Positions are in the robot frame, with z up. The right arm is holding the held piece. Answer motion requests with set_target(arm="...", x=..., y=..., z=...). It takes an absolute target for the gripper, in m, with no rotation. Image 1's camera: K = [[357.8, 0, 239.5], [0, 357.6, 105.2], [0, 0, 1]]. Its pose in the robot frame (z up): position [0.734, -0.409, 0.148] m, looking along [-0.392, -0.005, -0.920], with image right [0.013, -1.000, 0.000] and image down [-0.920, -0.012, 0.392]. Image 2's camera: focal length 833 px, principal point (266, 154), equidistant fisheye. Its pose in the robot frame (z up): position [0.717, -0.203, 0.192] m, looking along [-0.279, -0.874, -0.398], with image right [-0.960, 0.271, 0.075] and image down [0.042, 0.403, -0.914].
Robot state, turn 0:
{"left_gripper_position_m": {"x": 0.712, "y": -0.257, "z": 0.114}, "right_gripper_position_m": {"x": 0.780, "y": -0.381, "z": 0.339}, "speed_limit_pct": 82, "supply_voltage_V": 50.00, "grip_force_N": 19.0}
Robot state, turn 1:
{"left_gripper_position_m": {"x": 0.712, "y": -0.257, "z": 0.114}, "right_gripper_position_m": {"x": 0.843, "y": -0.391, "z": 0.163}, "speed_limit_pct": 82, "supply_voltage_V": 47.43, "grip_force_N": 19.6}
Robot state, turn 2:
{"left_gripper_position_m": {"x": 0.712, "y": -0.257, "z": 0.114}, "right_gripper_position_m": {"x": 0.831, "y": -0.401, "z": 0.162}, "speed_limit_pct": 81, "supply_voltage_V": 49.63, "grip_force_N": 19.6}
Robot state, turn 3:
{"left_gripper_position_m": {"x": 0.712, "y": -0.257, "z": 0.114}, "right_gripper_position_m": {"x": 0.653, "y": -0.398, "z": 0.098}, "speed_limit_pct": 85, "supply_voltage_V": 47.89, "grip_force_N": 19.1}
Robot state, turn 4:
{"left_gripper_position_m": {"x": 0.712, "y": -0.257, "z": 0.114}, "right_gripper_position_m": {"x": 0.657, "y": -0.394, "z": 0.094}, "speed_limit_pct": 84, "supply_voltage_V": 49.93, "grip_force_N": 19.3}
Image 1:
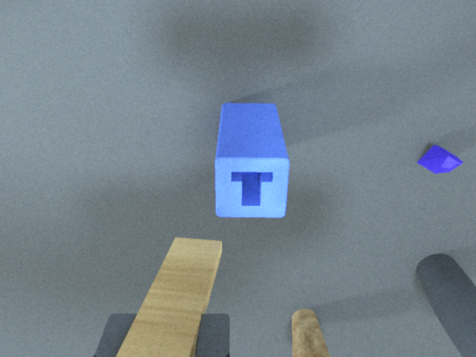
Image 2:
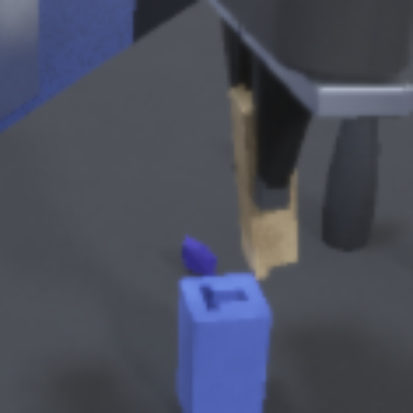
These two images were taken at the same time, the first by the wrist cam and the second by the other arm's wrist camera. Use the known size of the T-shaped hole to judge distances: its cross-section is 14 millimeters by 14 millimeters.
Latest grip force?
19.3 N
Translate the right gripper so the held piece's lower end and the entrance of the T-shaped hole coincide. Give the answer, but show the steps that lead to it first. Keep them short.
Now at {"x": 0.657, "y": -0.394, "z": 0.094}
Move by {"x": 0.009, "y": -0.016, "z": -0.022}
x: 0.657 + 0.009 = 0.666
y: -0.394 - 0.016 = -0.410
z: 0.094 - 0.022 = 0.072
Answer: set_target(arm="right", x=0.666, y=-0.410, z=0.072)
